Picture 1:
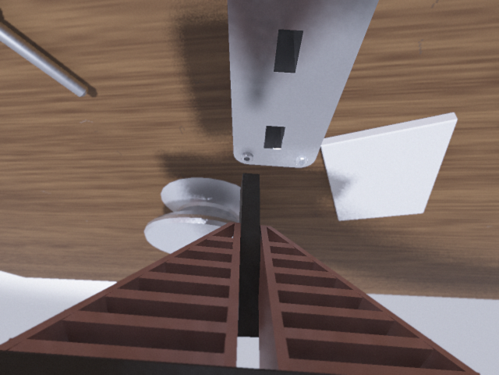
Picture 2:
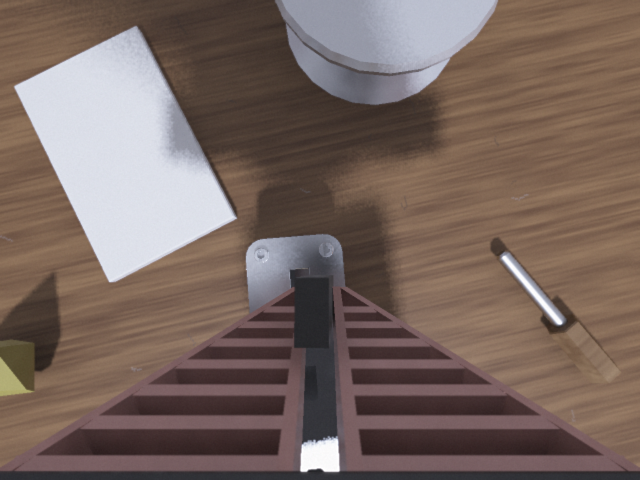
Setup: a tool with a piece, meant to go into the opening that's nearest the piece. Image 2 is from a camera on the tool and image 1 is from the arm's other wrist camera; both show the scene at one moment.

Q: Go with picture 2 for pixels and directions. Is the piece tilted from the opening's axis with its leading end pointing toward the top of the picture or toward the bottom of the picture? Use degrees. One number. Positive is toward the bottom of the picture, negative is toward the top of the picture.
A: +2
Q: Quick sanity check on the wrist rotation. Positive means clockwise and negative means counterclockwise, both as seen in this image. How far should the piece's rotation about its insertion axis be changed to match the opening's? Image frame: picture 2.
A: -5°
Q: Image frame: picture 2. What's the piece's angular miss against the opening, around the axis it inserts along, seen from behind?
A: 5 degrees clockwise
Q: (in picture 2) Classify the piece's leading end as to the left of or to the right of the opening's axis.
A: Right
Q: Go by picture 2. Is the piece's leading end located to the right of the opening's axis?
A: Yes
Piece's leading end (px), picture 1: [249, 182]
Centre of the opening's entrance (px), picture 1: [274, 138]
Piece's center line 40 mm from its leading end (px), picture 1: [247, 320]
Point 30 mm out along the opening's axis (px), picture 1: [272, 211]
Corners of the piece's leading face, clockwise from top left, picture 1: [242, 172], [259, 174], [255, 190], [240, 189]
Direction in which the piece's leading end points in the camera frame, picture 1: [0.01, -0.87, 0.49]
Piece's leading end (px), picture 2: [324, 293]
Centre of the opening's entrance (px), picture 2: [300, 286]
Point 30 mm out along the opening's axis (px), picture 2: [293, 295]
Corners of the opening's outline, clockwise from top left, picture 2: [289, 269], [308, 268], [311, 302], [292, 304]
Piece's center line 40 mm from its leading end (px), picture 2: [313, 309]
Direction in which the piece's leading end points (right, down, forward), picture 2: [0.06, 0.10, 0.99]
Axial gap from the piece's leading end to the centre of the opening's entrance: 21 mm
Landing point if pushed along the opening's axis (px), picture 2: [323, 287]
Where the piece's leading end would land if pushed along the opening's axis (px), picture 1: [253, 134]
